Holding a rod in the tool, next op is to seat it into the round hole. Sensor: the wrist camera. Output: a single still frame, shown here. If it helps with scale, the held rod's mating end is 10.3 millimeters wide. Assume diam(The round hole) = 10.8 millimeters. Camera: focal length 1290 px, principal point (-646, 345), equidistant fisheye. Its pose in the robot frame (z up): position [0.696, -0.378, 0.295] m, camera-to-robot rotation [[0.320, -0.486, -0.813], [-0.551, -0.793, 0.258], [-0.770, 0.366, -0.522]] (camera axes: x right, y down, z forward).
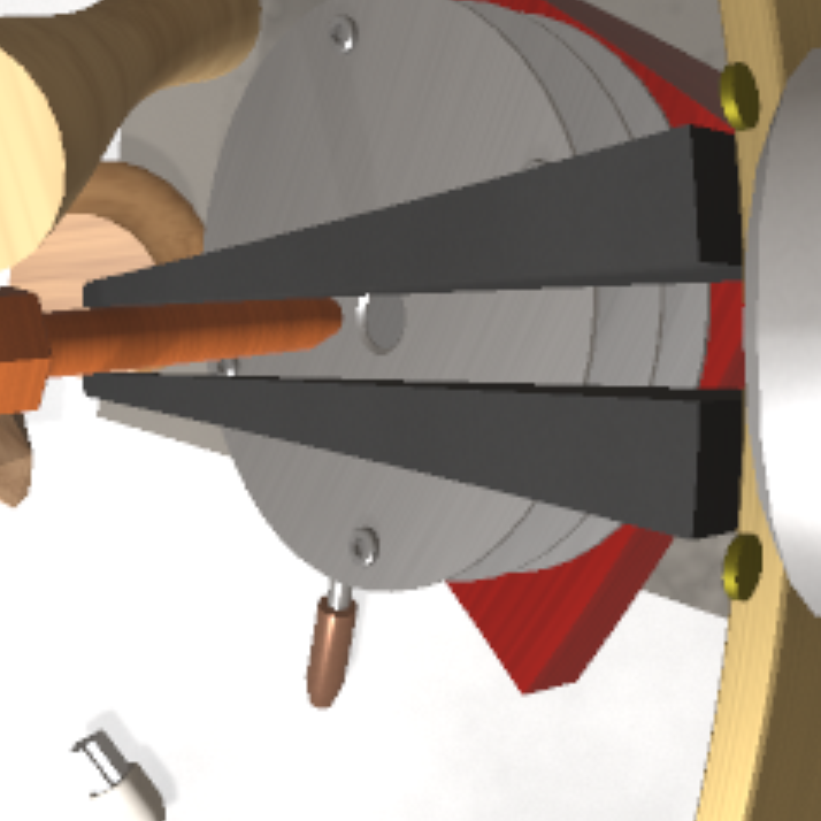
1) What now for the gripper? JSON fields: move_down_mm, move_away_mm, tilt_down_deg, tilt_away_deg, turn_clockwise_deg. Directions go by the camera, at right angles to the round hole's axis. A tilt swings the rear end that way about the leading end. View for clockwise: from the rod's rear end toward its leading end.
{"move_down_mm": 0.1, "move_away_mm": -1.6, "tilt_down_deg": -5, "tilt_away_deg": -7, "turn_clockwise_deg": 0}
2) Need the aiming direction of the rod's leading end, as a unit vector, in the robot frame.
[0.45, -0.51, -0.73]
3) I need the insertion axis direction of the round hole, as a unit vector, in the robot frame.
[0.32, -0.55, -0.77]
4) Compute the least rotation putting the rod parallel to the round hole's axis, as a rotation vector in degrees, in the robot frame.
[-1, 7, -5]
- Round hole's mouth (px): (380, 317)
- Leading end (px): (332, 316)
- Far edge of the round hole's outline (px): (360, 317)
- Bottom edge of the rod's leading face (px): (333, 333)
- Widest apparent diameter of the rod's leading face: 35 px
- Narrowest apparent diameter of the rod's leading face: 19 px
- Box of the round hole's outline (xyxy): [360, 286, 401, 348]
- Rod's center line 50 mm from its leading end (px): (89, 340)
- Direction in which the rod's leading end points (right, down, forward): [0.99, -0.08, -0.12]
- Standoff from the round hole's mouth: 11 mm
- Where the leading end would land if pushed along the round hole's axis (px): (374, 316)
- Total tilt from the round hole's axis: 8°
